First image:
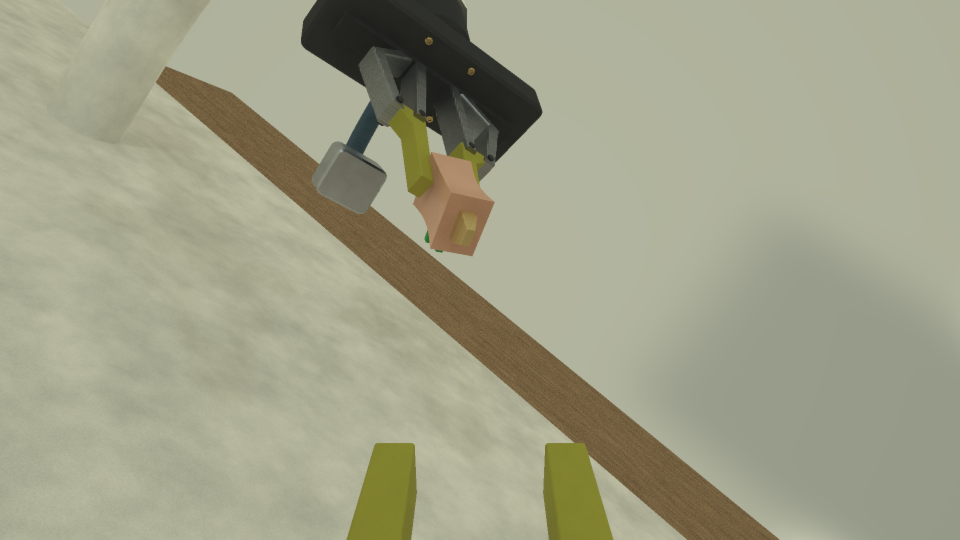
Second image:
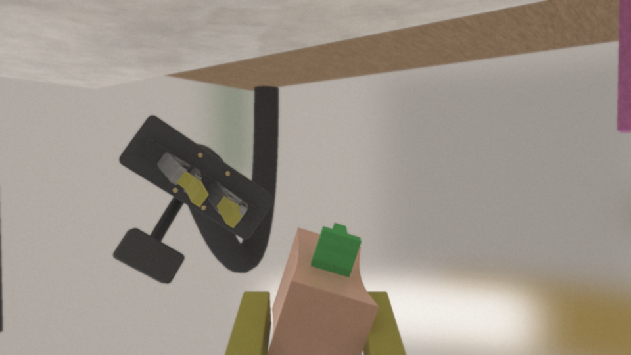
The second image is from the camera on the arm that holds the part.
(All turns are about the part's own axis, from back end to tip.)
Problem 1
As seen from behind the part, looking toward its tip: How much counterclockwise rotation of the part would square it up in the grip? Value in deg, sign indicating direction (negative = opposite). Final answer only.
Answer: 18
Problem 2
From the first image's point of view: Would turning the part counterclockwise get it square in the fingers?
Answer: no
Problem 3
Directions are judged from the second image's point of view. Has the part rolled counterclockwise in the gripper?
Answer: no
